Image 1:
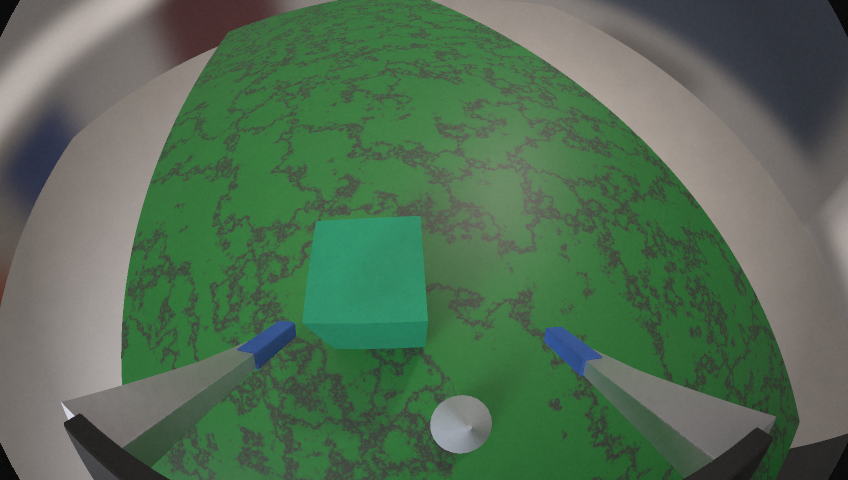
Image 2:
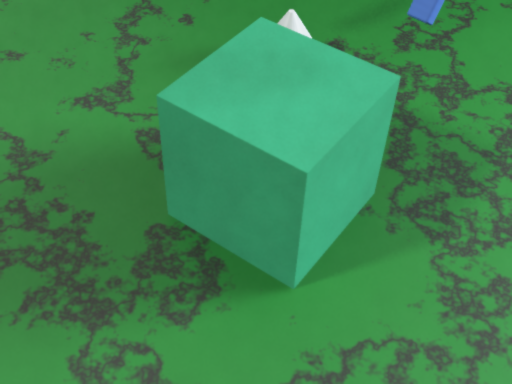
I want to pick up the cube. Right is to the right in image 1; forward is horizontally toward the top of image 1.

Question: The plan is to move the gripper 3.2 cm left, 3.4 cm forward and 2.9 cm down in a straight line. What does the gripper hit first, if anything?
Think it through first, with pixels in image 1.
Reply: Path of the gripper's tip: (420, 338) to (363, 289)
Height above the table: 8.5 cm to 5.5 cm
Nothing is in the way.
Answer: Nothing
